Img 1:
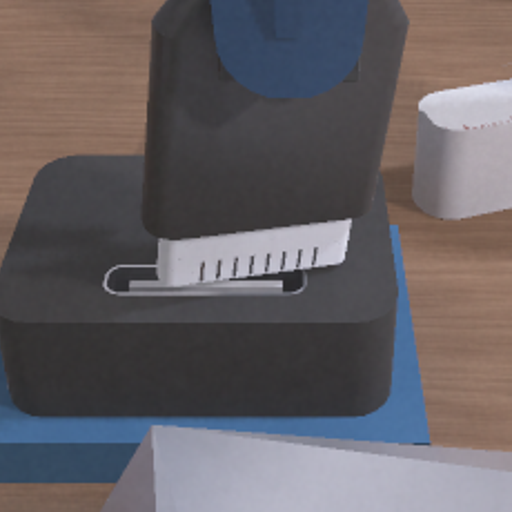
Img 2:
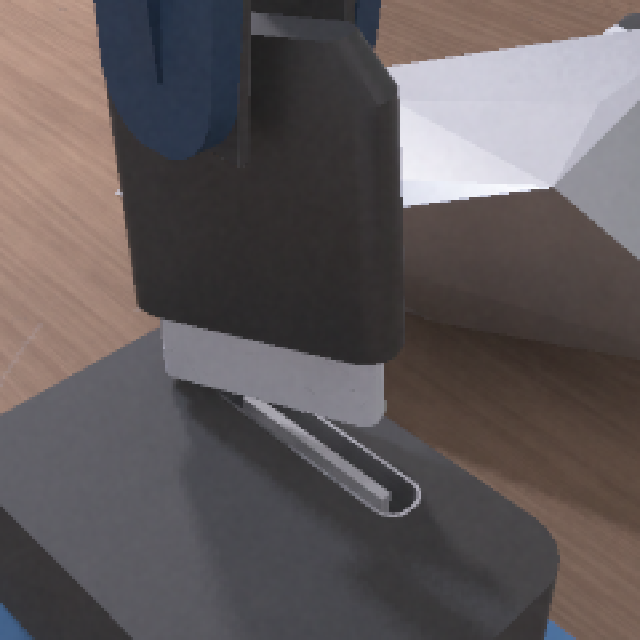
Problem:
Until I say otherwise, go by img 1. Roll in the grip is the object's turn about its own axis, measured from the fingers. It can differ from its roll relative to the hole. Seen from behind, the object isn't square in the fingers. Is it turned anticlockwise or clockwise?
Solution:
anticlockwise
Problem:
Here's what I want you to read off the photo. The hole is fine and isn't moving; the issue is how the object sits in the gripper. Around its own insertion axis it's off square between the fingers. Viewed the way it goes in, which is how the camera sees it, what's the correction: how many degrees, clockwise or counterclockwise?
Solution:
19 degrees clockwise
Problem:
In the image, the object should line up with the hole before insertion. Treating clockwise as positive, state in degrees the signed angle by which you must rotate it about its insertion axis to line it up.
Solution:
+19°
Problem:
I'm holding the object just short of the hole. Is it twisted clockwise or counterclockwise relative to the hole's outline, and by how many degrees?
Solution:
Counterclockwise, 19 degrees.
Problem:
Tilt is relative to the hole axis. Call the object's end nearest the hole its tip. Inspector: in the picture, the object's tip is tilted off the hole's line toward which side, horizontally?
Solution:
Left
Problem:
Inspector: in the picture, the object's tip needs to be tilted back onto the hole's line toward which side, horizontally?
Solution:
Right
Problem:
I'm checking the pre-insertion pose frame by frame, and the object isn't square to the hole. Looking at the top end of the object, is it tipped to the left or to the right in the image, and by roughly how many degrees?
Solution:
To the right, about 7°
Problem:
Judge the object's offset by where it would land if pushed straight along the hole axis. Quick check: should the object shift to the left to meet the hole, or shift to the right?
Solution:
It should shift to the left.
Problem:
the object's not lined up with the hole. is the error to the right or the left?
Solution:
to the right
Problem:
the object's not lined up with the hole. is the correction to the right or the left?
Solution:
to the left
